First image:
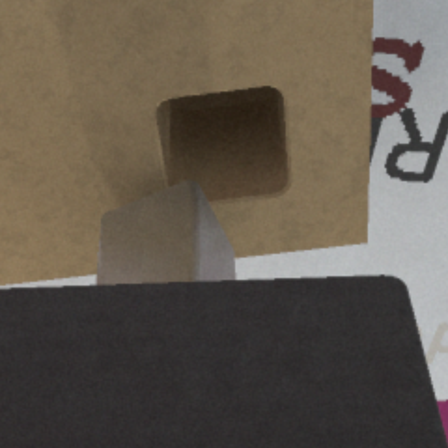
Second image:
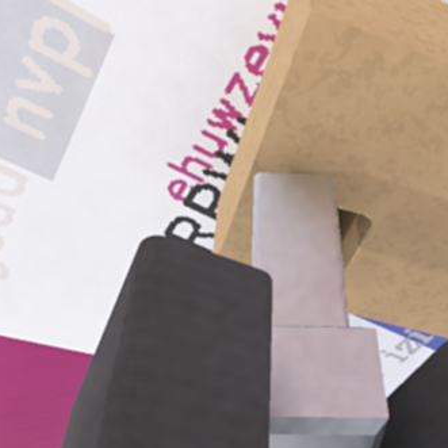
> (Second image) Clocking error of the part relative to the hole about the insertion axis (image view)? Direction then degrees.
CCW 17 deg
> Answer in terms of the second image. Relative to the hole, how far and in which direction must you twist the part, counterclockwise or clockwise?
Twist it 17° clockwise.
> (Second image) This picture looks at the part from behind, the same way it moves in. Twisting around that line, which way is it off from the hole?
Counterclockwise.
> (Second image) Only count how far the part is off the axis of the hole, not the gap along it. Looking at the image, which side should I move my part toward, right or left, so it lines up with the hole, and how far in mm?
Right, 3.6 mm
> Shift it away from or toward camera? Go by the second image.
Away
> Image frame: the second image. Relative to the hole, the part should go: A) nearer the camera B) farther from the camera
B
